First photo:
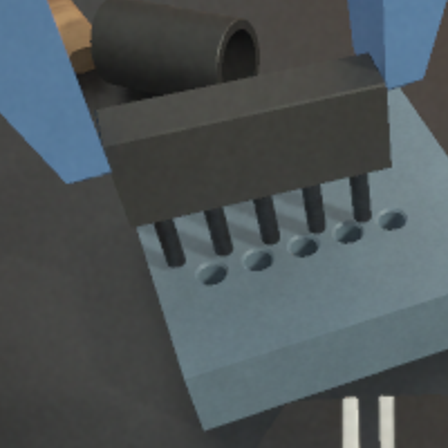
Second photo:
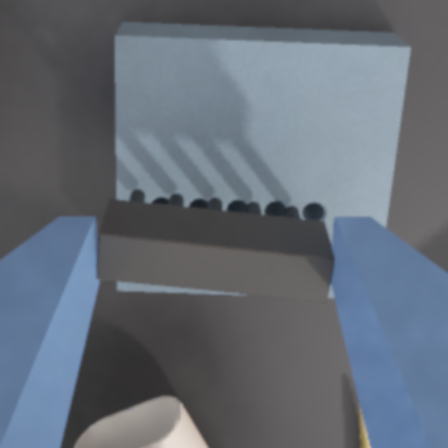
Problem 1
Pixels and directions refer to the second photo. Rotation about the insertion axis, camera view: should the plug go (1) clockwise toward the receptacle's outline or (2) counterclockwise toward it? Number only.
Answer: 2
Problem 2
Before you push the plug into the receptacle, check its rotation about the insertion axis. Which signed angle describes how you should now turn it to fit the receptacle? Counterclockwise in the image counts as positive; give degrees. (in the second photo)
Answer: +4°
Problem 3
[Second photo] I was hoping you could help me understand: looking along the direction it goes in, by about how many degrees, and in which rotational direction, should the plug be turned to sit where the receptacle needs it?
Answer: 4° counterclockwise
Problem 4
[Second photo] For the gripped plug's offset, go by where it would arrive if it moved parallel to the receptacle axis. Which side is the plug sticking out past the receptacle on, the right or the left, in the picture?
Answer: left
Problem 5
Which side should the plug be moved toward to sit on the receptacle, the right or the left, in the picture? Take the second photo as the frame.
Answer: right
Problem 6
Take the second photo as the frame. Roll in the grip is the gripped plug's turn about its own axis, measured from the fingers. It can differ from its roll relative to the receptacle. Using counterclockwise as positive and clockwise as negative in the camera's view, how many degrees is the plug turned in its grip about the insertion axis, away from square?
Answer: -7°
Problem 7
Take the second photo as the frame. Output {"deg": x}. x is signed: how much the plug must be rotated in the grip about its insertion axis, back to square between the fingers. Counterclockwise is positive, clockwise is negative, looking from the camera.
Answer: {"deg": 7}
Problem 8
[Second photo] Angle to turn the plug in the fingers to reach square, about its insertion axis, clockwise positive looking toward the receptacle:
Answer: -7°
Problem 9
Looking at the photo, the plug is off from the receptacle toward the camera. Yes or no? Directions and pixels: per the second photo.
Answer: Yes
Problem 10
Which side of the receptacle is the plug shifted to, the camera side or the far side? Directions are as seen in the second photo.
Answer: The camera side, 2 mm.
